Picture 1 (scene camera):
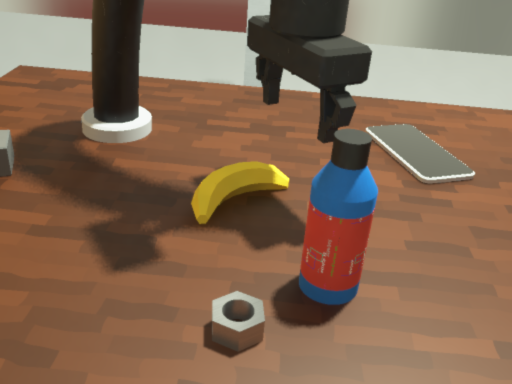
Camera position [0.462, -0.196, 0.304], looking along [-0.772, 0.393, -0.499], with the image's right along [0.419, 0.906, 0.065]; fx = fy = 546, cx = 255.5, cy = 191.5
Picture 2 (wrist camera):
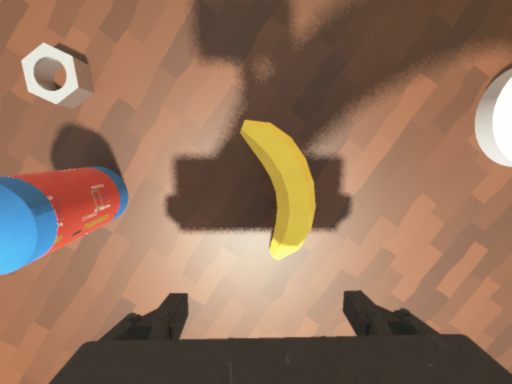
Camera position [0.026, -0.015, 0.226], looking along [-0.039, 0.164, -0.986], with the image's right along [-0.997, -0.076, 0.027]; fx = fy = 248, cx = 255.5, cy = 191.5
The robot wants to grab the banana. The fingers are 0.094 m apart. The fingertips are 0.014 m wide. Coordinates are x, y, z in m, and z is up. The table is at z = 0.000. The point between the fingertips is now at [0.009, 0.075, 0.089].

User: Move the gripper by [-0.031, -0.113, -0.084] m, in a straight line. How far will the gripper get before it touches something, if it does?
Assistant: About 0.128 m
